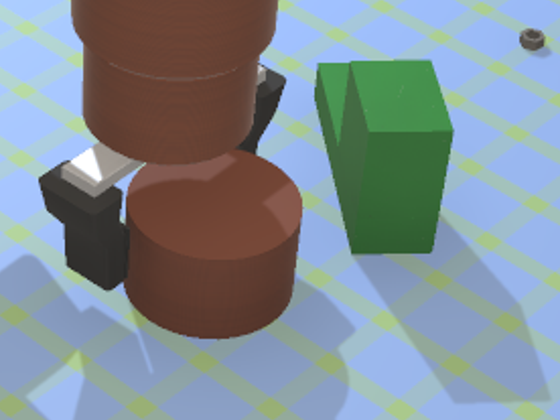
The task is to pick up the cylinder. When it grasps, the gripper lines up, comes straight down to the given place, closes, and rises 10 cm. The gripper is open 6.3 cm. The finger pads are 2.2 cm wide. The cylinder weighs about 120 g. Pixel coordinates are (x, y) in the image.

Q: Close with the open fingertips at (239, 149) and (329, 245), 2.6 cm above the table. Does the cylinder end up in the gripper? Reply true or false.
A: false
